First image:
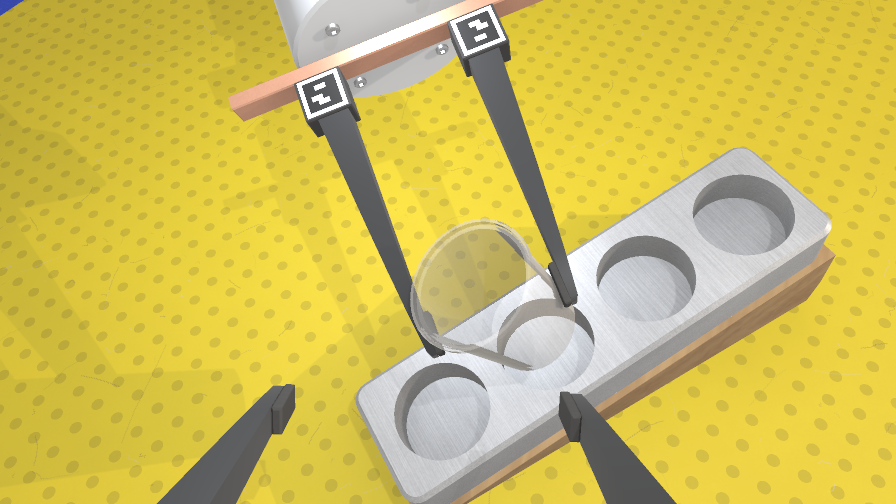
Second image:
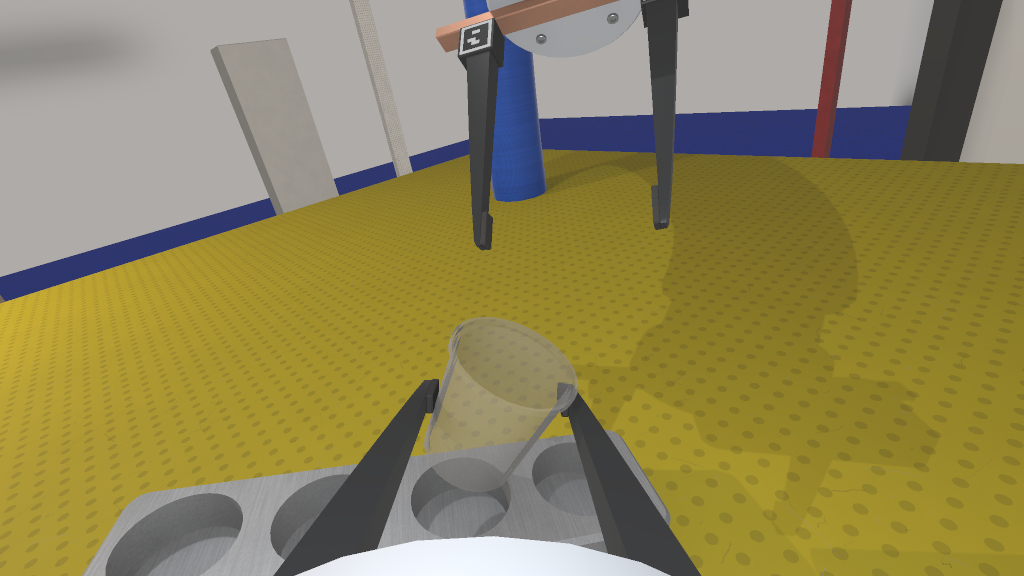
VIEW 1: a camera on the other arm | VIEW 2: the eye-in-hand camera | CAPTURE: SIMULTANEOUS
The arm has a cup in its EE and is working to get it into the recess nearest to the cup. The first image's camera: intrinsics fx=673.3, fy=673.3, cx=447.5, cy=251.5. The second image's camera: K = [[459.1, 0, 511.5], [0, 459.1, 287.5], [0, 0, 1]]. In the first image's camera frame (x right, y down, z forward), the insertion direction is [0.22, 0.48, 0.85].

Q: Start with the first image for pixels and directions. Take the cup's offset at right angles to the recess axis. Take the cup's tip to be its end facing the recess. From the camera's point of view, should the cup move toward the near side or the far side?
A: Toward the far side.
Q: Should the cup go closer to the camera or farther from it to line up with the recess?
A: Farther
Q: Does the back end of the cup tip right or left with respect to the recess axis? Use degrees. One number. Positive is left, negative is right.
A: 20
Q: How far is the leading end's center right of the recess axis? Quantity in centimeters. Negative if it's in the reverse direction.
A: -0.3
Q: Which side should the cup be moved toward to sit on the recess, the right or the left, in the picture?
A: right
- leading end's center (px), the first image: [531, 324]
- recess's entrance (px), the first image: [544, 342]
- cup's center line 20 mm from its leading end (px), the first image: [502, 306]
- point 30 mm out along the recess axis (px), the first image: [535, 309]
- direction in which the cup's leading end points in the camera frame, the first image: [0.55, 0.38, 0.75]
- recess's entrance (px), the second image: [461, 494]
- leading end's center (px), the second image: [469, 450]
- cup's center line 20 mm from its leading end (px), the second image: [490, 409]
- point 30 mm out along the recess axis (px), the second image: [460, 428]
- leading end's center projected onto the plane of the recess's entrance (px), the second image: [469, 493]
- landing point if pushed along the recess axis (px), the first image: [537, 346]
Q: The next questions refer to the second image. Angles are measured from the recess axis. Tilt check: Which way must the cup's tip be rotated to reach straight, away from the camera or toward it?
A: The tip must be rotated 6° toward the camera.
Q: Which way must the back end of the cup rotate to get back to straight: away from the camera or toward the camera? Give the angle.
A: Away from the camera, 6°
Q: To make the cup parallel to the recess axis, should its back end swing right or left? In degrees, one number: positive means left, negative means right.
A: 20
